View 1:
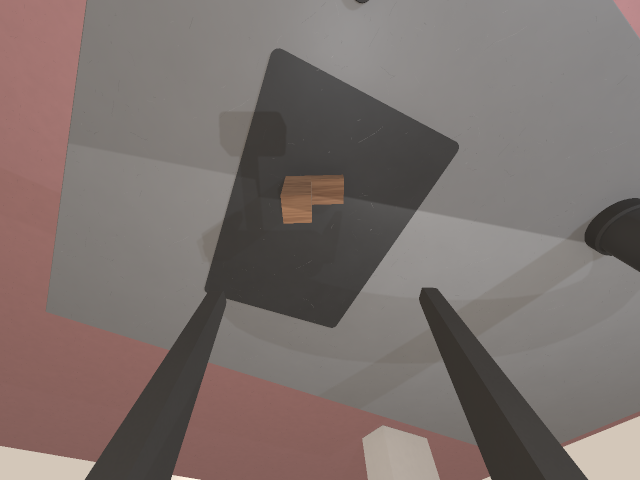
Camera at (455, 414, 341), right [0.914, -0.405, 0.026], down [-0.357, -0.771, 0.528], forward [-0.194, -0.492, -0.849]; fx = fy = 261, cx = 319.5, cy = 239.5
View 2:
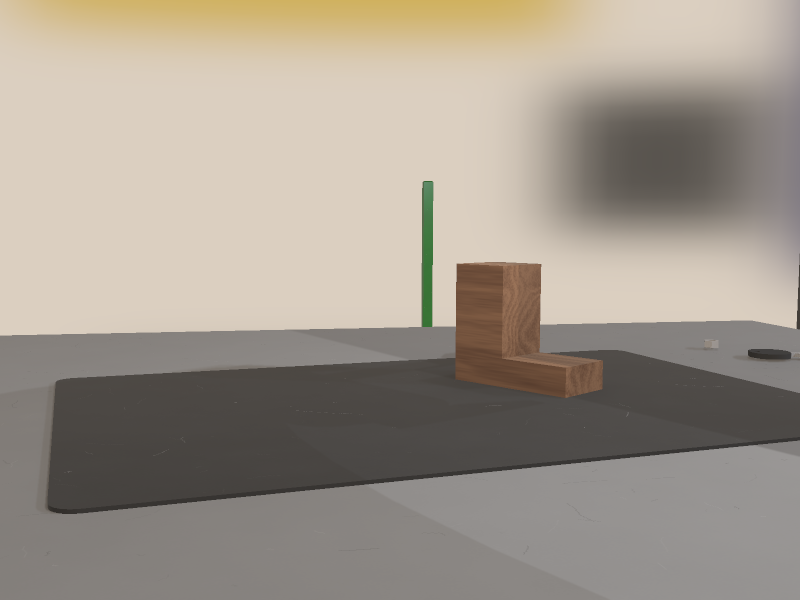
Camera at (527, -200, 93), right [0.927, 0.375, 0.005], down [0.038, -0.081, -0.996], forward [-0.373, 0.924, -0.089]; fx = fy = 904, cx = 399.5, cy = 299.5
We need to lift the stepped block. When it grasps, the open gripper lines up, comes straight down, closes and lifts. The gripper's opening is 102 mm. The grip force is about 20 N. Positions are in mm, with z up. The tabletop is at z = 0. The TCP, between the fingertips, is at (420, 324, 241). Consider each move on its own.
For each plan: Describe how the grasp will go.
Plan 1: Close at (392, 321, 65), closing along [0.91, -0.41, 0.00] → It's held firmly, and lifts cleanly.
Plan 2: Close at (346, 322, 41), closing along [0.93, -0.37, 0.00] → A finger hits the stepped block on the way in.
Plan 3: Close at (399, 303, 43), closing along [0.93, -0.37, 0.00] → It's held firmly, and lifts cleanly.
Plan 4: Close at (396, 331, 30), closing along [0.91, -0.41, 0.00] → The fingers miss it, and close on air.
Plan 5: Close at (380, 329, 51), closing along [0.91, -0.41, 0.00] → It slips out as the fingers close.
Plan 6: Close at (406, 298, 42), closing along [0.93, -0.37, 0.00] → It's held firmly, and lifts cleanly.
